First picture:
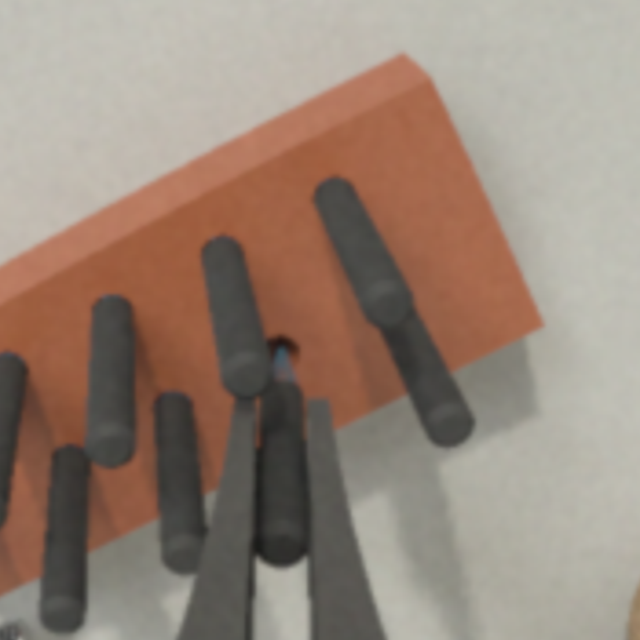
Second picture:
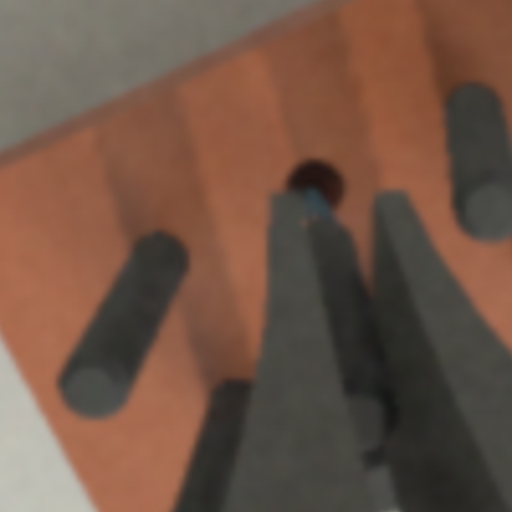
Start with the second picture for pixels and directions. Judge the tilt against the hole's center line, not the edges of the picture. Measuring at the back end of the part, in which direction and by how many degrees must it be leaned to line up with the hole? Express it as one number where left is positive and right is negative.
+7°

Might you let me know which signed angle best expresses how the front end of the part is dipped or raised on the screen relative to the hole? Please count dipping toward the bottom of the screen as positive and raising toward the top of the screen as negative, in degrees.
-3°
